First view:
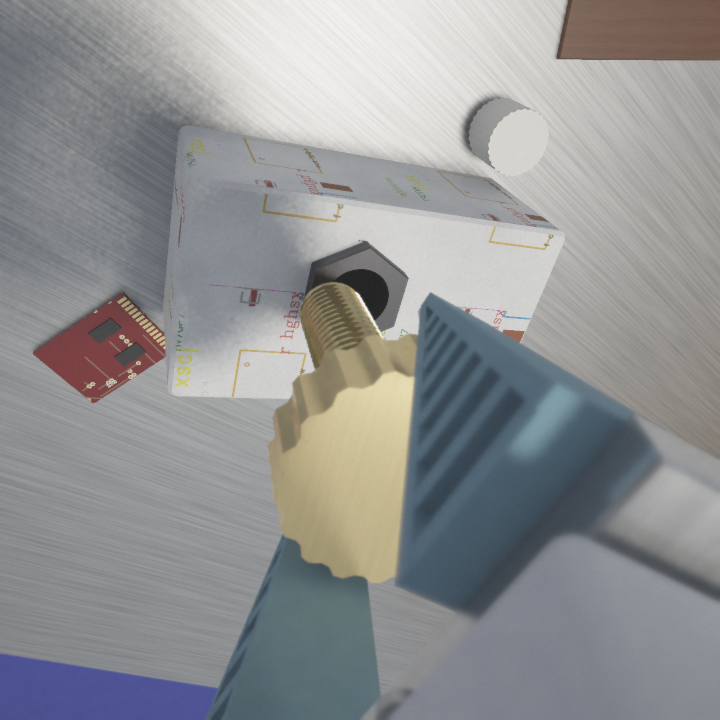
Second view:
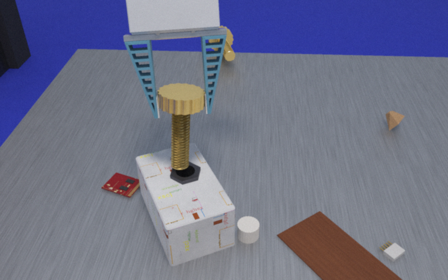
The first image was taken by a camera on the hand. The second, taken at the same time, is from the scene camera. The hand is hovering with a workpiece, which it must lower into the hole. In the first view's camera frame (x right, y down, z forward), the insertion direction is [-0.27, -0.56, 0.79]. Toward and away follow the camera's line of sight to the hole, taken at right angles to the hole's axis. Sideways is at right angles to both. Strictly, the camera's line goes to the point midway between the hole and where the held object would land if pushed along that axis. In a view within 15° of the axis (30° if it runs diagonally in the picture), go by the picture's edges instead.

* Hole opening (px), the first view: (356, 299)
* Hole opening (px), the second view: (185, 170)
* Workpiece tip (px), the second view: (179, 165)
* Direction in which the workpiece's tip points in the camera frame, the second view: [-0.06, 0.89, 0.46]
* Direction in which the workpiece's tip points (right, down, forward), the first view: [-0.19, -0.44, 0.88]
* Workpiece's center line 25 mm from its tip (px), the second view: (180, 145)
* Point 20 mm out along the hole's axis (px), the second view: (184, 156)
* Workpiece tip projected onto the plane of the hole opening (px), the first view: (329, 307)
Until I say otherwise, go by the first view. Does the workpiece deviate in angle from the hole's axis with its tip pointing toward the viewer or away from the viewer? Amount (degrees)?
9.6° away
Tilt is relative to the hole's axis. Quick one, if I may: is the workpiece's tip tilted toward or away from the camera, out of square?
Away
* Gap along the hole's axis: 2.6 mm
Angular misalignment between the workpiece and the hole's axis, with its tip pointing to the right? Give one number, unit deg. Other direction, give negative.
0.7
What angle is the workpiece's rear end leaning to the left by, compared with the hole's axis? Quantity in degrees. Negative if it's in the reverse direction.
0.7
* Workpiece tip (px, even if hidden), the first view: (331, 311)
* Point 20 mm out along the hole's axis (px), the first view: (375, 333)
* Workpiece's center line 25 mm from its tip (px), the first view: (345, 345)
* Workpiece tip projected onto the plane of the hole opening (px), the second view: (180, 167)
